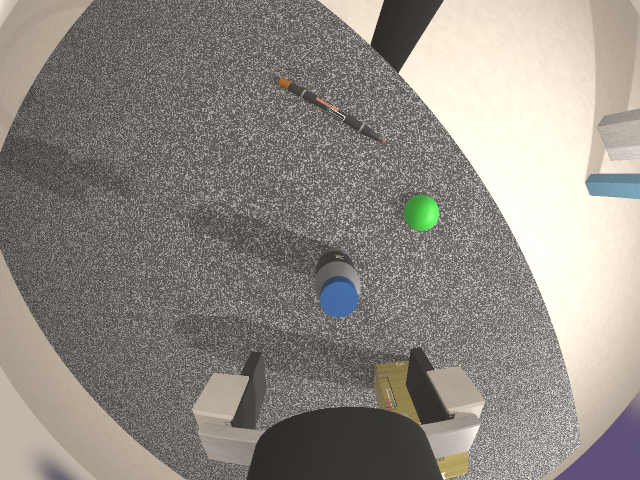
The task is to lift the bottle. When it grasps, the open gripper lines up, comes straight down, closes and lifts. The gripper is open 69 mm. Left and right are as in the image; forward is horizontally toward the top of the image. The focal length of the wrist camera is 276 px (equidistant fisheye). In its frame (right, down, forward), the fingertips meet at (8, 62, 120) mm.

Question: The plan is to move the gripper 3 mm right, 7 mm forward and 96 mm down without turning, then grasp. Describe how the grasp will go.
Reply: It's held firmly, and lifts cleanly.

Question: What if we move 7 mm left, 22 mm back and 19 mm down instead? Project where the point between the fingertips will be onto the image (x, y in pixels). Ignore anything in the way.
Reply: (321, 381)

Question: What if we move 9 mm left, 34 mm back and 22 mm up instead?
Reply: (316, 449)
